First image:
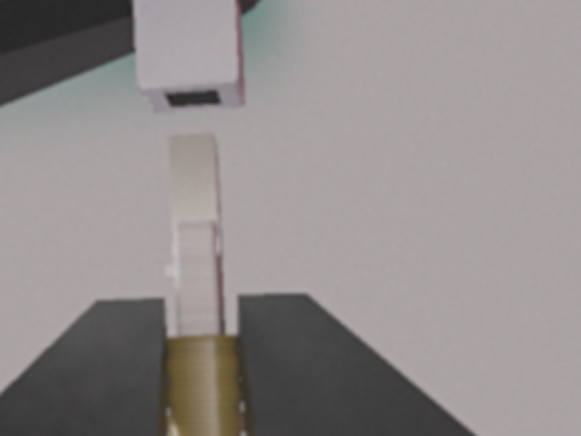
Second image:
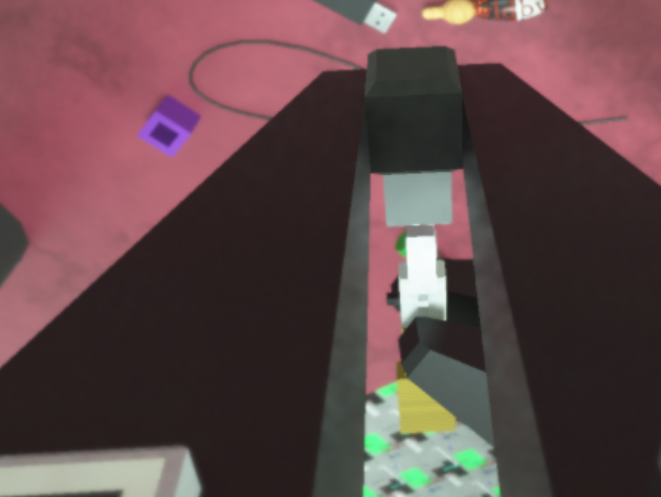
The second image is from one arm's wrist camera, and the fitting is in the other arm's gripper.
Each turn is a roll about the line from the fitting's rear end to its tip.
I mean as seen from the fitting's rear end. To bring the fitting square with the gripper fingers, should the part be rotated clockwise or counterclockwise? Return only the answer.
Clockwise
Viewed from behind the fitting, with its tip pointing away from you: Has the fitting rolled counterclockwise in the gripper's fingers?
Yes
